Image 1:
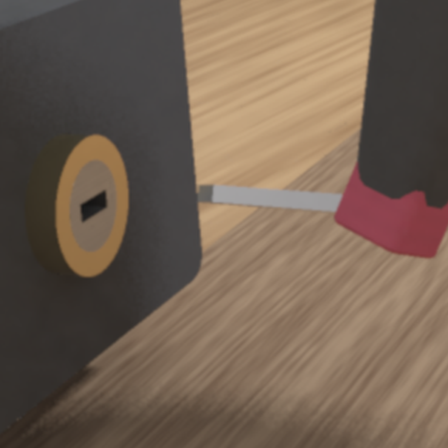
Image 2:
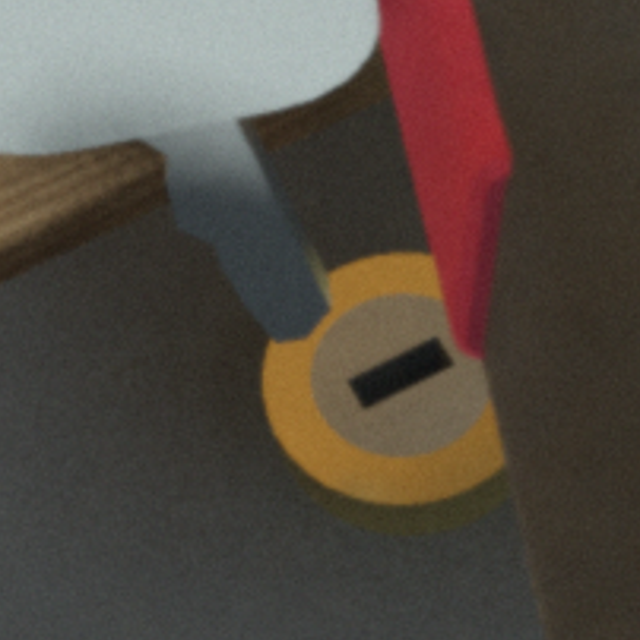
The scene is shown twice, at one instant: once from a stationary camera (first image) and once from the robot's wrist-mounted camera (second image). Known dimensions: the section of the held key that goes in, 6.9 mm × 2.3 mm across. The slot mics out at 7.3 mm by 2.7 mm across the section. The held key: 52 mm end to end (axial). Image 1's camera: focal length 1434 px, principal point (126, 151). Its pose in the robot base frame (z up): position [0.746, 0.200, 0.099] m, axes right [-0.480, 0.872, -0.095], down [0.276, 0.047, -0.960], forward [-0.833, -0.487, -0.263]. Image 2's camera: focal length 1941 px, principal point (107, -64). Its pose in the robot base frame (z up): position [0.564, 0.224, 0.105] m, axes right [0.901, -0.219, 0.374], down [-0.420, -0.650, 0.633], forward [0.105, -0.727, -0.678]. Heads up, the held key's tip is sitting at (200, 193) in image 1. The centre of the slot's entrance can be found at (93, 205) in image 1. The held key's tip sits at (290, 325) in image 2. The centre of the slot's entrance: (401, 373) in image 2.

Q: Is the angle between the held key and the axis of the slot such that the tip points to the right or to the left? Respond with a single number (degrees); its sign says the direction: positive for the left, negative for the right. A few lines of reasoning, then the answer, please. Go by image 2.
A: Tip at (290, 325)
30 mm back along its center line: (144, 57)
If it were straight, that would be at (207, 47)
The difference has a component of 63.3 px to the left
At about 18.43 px/mm, that's 63.3 / 18.43 = 3.4 mm
Its rear end leans asin(3.4 / 30) = 7° that way, so its tip points to the right
Answer: -7

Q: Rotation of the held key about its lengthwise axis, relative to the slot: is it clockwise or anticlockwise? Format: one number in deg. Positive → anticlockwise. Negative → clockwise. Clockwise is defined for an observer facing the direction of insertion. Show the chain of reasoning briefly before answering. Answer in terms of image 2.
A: Across its tip, its midline runs from (275, 328) to (305, 323)
Matched to the slot, that would run from (276, 333) to (304, 317)
So it's rolled about 23° clockwise
Answer: -23

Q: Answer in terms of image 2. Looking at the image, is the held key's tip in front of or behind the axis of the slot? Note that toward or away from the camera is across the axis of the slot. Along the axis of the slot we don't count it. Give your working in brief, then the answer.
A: Image 2: tip at (290, 325), slot at (401, 373)
Image 1: tip at (200, 193), slot at (93, 205)
Let g be the gap along the axis, d the offset away from image 2's camera, and s the offset to the right in image 2
s ≈ -6.4 mm
In image 2 it looks 4.3 mm out along the axis: 0.48 g + 0.87 d + 0.04 s = 4.3
In image 1 it looks 14.7 mm out along the axis: 0.86 g + 0.05 d - 0.5 s = 14.7
Solving: g = 13.5 mm, d = -2.2 mm
Answer: In front

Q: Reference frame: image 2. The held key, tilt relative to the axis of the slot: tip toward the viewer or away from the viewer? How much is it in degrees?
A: 1° toward

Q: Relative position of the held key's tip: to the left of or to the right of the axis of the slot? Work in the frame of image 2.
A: Left

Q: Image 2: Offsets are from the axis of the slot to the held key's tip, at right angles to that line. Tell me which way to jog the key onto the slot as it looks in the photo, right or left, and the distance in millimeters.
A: Right, 6.4 millimeters
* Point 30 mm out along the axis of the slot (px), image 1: (293, 221)
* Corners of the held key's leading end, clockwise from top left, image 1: (198, 184), (203, 186), (202, 202), (197, 201)
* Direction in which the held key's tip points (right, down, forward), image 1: [-0.92, -0.06, 0.38]
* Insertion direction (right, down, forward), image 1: [-0.87, -0.05, 0.49]
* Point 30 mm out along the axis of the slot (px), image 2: (346, 129)
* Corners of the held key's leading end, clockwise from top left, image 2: (274, 312), (304, 307), (306, 338), (276, 344)
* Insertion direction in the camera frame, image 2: [0.22, 0.65, 0.73]
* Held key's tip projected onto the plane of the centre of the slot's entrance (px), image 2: (319, 421)
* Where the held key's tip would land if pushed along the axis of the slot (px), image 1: (116, 188)
